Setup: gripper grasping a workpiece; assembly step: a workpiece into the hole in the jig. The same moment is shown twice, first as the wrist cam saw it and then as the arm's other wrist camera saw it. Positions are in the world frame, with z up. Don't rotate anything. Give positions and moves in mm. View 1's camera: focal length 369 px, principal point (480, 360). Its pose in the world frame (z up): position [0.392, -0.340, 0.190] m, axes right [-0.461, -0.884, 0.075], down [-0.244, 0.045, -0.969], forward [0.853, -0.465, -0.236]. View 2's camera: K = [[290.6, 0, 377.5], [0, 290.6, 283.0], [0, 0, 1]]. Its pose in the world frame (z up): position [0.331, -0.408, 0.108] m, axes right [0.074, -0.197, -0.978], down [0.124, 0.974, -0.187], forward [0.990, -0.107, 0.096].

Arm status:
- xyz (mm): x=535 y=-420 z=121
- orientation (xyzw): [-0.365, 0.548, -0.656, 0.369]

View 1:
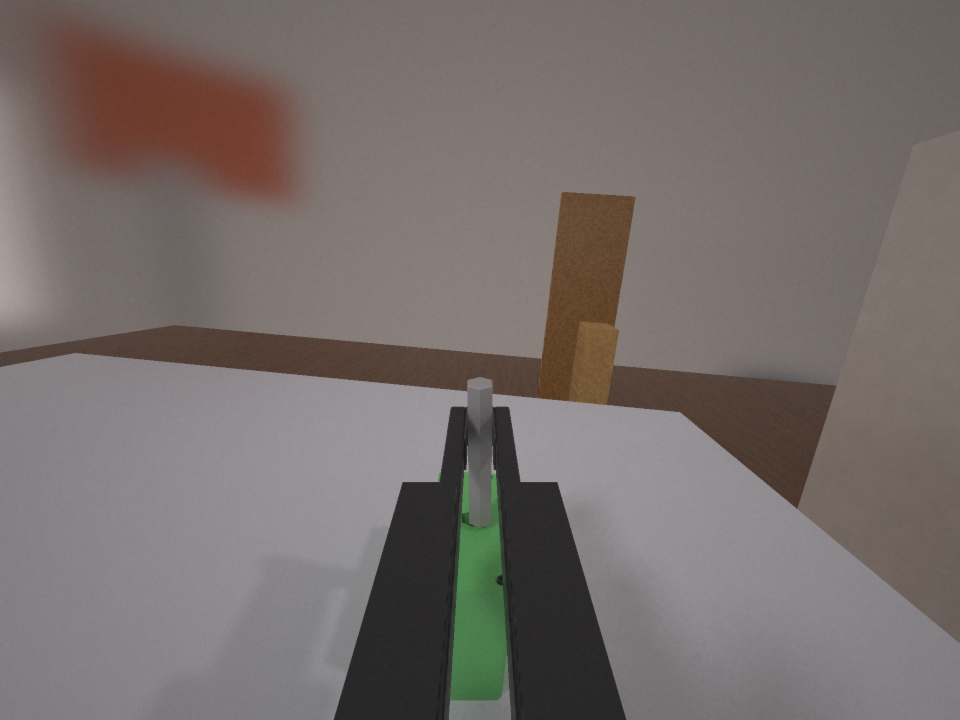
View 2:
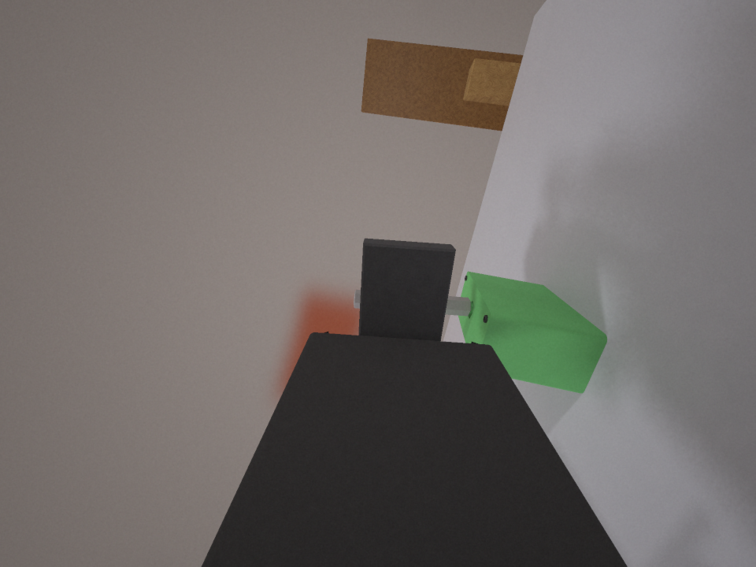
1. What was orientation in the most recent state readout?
[-0.365, 0.548, -0.656, 0.369]

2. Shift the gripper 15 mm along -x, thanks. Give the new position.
x=520 y=-420 z=121
